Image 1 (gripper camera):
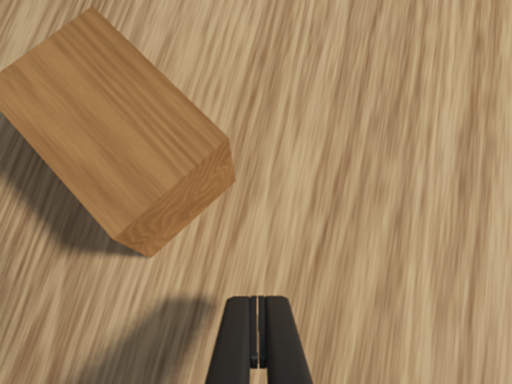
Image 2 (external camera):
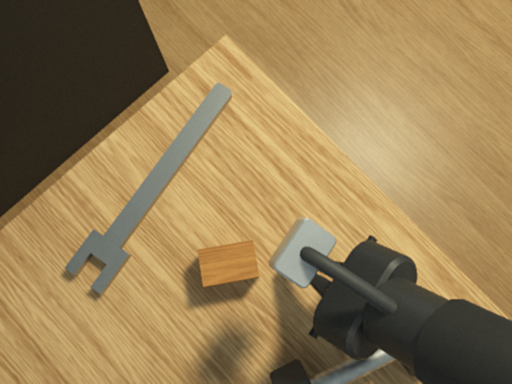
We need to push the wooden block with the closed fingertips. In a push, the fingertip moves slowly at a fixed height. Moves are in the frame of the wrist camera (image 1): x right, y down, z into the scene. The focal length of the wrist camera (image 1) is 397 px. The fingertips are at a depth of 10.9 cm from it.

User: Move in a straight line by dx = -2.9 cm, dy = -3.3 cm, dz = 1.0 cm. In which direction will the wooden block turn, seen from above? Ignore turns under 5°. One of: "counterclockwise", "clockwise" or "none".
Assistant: none

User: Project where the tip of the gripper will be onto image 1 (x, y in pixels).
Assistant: (160, 182)

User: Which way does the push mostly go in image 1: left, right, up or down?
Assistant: up

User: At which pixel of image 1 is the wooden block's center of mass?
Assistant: (123, 139)

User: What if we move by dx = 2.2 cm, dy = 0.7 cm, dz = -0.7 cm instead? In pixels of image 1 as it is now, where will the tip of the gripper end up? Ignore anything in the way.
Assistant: (342, 334)

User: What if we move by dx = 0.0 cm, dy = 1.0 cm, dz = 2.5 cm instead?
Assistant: (257, 309)

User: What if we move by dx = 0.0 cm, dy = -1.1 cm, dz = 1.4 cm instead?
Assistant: (257, 252)
